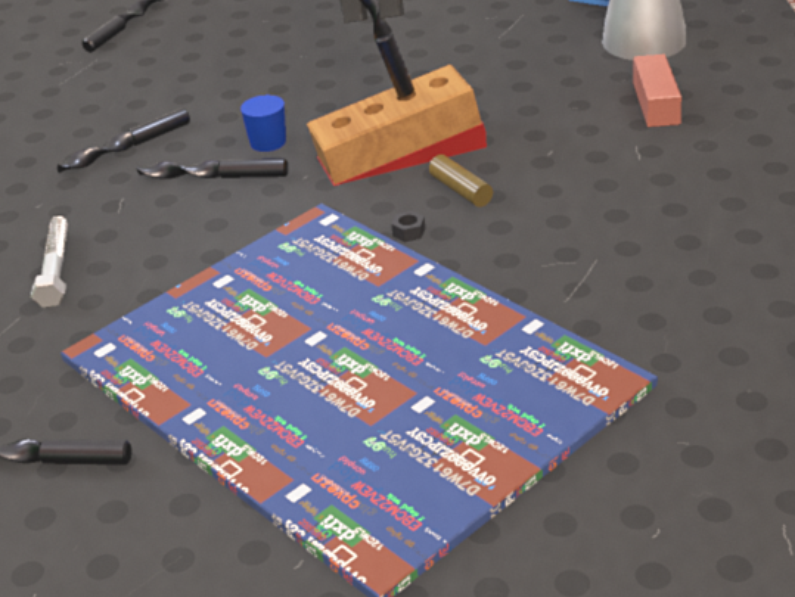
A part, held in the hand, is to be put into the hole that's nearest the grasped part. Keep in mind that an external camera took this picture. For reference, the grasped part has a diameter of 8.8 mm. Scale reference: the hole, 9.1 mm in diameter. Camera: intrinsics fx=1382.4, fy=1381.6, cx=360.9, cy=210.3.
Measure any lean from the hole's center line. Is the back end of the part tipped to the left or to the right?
left
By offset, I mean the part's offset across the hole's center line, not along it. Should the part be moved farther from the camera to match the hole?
Yes
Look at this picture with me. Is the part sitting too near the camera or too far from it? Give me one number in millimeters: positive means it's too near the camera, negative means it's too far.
+3.7 mm
